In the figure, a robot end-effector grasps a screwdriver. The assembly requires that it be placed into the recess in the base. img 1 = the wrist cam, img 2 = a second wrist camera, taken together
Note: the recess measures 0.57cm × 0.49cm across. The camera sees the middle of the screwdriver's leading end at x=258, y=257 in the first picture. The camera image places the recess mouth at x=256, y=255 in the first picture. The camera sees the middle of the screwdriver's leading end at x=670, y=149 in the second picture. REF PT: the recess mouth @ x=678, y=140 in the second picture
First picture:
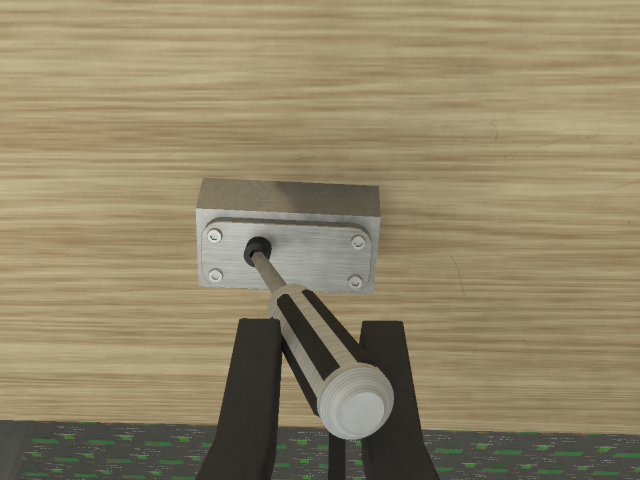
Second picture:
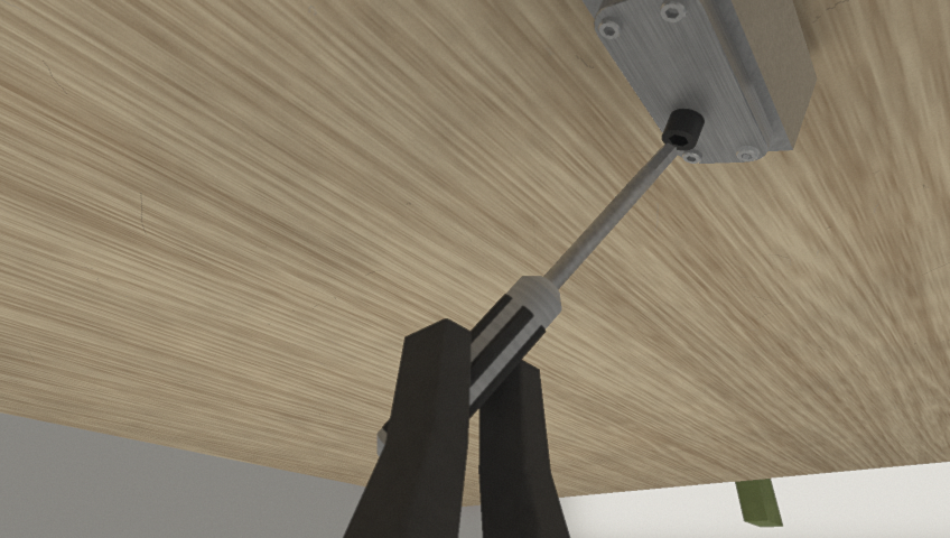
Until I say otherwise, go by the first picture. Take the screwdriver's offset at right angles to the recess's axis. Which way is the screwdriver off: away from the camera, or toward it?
toward
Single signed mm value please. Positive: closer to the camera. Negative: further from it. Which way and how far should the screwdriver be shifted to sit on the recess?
-1
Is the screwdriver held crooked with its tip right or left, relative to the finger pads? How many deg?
Left, 16°
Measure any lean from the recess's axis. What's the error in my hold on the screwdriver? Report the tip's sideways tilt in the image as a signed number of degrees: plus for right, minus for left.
-12°
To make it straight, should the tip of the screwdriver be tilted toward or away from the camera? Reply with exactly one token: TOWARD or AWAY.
TOWARD
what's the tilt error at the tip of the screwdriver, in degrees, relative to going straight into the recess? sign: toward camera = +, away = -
-14°
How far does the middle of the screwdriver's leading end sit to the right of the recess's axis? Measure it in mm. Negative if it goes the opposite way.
1
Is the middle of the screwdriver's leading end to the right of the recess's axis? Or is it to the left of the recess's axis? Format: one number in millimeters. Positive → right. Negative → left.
1
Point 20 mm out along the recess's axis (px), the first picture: x=249, y=279
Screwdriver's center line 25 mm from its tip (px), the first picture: x=270, y=276
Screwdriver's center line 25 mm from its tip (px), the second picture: x=617, y=209
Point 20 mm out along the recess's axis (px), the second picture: x=654, y=201
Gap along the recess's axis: 4 mm
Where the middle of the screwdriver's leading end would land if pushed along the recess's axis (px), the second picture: x=675, y=138
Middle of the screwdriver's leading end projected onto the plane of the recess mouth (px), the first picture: x=259, y=254
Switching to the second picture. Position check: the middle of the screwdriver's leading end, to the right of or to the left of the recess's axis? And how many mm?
Left, 1 mm
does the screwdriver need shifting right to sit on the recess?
yes
